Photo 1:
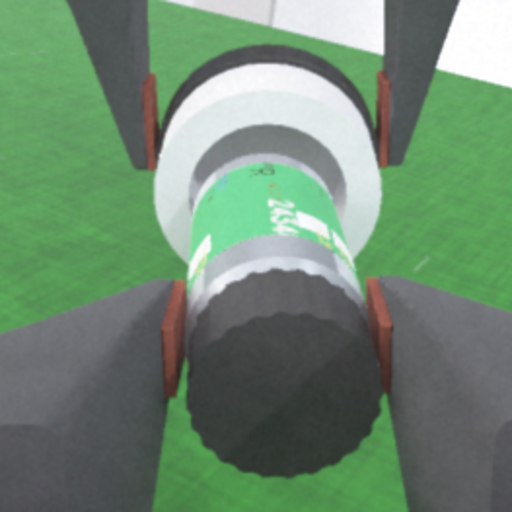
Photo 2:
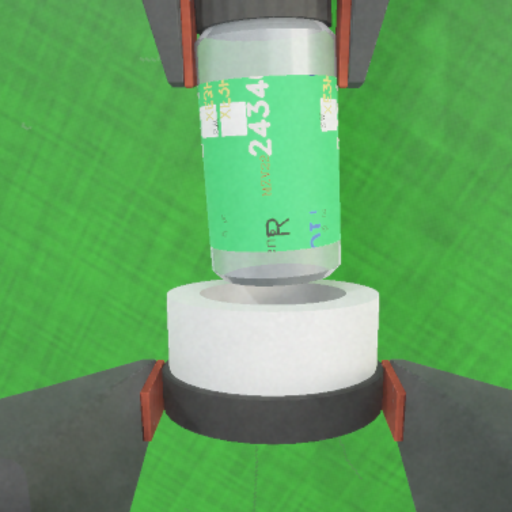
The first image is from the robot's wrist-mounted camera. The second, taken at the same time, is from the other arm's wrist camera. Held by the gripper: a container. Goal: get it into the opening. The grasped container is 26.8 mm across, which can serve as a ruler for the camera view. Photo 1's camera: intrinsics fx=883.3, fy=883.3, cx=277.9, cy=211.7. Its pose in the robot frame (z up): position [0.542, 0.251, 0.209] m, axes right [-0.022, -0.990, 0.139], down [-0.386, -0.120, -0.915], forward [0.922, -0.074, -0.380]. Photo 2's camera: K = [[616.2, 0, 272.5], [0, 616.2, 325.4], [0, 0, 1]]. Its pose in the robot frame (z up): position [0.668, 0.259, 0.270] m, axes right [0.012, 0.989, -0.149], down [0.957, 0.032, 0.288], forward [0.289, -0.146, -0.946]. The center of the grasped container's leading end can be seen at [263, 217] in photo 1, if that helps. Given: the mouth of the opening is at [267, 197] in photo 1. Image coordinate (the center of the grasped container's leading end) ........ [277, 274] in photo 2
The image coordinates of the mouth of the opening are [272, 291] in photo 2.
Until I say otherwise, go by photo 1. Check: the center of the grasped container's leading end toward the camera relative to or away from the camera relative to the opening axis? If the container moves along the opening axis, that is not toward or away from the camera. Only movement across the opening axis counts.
Away
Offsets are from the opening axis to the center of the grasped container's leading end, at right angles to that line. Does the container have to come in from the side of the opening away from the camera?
Yes
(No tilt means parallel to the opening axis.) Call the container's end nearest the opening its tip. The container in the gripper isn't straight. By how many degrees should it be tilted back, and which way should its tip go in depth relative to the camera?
4°, tip toward the camera
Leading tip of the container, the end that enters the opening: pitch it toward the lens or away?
Toward the lens
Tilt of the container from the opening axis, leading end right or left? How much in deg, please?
3° left
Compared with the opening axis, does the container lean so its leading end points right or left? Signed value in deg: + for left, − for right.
3
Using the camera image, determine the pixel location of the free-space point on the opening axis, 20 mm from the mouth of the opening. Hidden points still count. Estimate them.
[267, 249]
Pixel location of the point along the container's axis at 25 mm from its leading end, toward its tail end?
[270, 277]
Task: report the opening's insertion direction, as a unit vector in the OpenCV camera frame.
[-0.01, -0.46, 0.89]
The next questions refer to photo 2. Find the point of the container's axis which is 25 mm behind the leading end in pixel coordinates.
[270, 150]
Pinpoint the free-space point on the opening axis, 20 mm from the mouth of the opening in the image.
[272, 193]
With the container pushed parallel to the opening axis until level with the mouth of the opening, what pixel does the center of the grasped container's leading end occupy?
[276, 290]
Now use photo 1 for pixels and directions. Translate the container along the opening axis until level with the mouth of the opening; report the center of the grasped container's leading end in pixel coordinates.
[263, 209]
